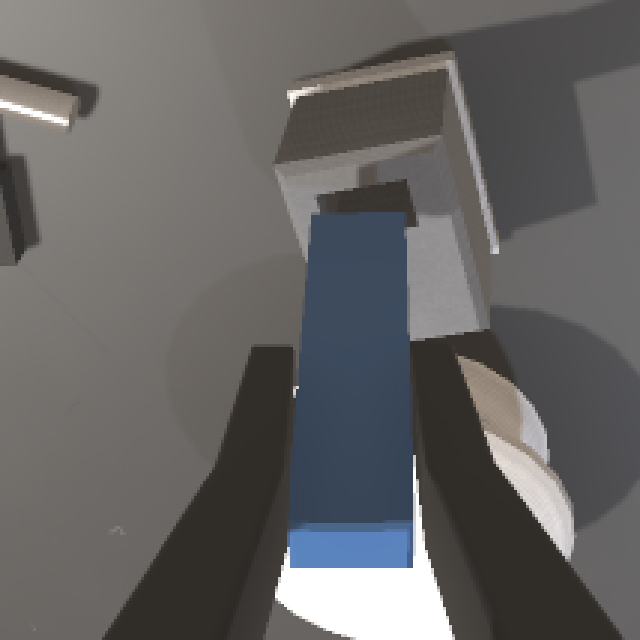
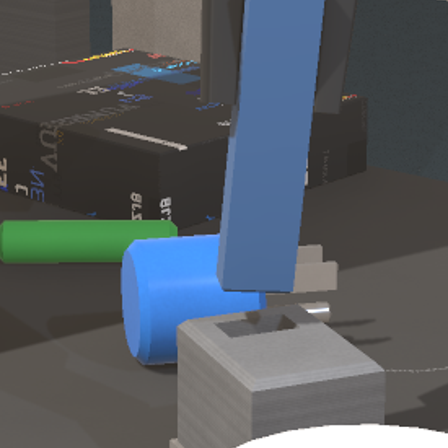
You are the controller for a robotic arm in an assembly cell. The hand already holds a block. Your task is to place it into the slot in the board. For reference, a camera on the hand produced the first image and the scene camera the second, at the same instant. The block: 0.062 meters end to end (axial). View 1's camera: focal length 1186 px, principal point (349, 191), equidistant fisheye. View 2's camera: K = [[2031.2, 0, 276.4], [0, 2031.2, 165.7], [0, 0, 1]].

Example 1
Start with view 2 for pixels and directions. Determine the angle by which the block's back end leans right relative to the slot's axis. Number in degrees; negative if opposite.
5

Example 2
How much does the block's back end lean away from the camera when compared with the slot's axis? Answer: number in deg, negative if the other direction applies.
-1

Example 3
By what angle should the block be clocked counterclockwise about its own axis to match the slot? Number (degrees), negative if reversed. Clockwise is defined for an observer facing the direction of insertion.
14

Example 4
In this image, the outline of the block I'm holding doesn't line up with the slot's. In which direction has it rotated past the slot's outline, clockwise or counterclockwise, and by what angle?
Clockwise, 14°.

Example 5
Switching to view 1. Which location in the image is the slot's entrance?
(367, 211)

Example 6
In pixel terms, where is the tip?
(358, 232)

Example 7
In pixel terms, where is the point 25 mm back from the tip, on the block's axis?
(356, 338)

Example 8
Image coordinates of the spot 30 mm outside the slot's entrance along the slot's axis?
(345, 325)

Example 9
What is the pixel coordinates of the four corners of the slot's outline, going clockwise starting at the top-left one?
(314, 195), (405, 179), (418, 226), (329, 241)

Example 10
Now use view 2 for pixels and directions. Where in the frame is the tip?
(253, 286)

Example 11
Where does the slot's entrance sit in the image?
(257, 325)

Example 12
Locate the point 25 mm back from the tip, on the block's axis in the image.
(266, 164)

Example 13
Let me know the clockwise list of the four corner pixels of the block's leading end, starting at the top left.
(219, 279), (282, 281), (288, 293), (224, 291)

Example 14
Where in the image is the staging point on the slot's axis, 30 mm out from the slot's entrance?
(257, 177)

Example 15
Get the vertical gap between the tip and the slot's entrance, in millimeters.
8

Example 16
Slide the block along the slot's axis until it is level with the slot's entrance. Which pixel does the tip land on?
(253, 324)

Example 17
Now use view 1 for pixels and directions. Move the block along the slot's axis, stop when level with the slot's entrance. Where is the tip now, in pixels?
(363, 205)

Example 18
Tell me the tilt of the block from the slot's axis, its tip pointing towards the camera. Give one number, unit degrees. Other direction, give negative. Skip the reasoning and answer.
1

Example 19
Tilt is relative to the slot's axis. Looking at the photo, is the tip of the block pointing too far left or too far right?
It's pointing too far left.
